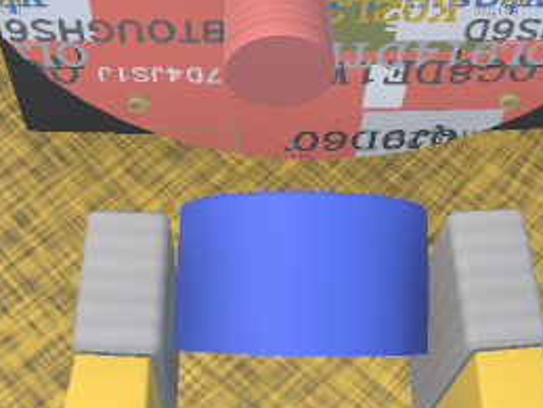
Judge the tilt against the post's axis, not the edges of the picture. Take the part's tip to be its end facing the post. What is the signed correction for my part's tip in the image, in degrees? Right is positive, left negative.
-3.5°
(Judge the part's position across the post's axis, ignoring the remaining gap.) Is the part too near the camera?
No
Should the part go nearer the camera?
Yes
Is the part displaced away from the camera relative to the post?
Yes
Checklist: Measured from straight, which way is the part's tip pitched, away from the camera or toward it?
The tip is pitched 21.3° toward the camera.
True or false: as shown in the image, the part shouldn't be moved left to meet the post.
False
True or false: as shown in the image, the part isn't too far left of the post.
True
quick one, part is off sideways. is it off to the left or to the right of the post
to the right
